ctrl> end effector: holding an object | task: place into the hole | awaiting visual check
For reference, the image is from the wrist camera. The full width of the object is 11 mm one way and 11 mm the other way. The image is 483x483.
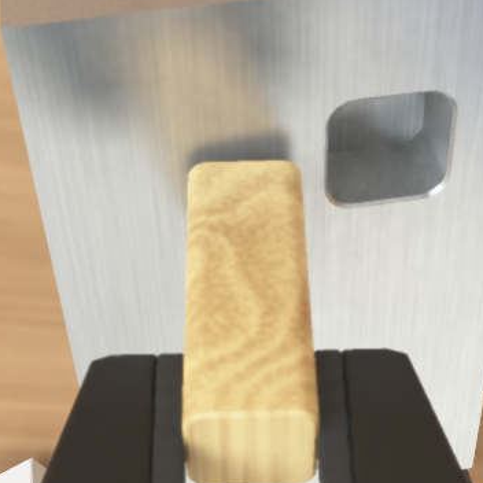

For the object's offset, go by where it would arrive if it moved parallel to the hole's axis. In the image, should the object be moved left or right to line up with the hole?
Right
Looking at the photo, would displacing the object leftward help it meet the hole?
No
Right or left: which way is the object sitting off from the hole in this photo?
left
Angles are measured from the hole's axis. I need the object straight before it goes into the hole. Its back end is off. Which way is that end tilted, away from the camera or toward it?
Away from the camera.
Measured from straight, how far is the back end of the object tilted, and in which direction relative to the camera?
3.0°, away from the camera
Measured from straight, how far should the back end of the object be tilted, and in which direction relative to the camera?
3.0°, toward the camera
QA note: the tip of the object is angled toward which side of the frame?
Right
